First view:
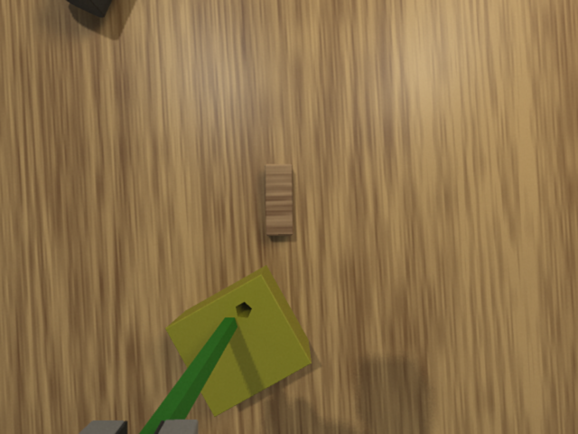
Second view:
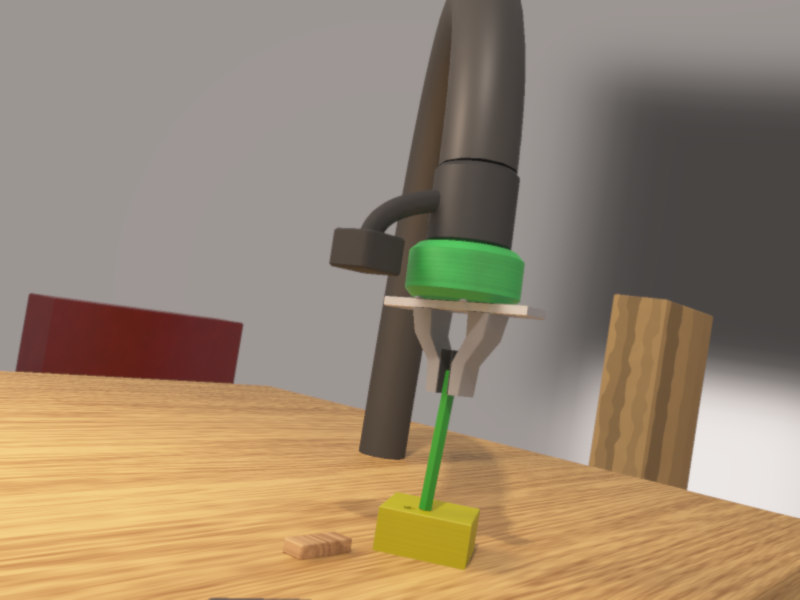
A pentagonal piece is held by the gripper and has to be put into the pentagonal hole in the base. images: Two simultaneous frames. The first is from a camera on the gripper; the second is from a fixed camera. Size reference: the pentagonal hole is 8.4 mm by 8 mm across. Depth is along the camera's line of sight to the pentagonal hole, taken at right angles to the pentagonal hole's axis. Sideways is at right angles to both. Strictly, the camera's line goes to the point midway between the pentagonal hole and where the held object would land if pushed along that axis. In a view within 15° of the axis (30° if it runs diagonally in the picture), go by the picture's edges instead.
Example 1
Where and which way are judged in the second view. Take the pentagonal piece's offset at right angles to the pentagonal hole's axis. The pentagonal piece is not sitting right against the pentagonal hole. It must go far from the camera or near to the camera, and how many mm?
Near to the camera, by 1.2 mm.
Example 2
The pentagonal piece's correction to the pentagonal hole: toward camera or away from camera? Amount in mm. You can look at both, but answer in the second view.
Toward camera, 1.2 mm.
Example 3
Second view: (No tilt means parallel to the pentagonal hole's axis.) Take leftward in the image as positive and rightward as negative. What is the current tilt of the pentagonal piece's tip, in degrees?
2°
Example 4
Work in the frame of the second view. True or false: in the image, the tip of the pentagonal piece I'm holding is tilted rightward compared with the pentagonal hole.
False
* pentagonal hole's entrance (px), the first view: (243, 310)
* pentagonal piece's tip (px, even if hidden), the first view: (230, 323)
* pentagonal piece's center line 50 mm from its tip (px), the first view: (187, 389)
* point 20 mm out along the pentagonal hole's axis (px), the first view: (234, 326)
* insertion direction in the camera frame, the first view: [0.02, 0.00, 1.00]
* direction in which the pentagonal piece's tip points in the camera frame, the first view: [0.05, -0.02, 1.00]
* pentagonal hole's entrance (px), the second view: (409, 507)
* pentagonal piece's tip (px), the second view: (424, 509)
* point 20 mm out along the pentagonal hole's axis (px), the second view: (414, 475)
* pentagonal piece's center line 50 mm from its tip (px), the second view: (440, 429)
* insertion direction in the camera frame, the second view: [-0.16, 0.99, -0.03]
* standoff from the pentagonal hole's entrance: 0.3 mm
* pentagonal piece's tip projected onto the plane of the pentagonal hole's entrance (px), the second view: (424, 510)
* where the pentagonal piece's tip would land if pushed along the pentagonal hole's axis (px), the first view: (230, 323)
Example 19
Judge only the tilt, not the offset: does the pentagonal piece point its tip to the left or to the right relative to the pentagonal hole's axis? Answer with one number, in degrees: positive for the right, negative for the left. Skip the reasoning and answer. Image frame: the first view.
1
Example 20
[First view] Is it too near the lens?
No
